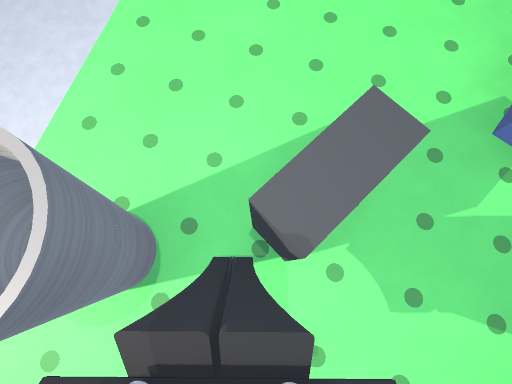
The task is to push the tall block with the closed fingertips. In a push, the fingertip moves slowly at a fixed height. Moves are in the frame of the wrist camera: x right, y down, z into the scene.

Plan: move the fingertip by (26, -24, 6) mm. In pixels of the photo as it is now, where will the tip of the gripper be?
(296, 211)

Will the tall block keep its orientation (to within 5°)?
Yes

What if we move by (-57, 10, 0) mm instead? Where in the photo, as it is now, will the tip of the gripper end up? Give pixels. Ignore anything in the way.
(91, 296)
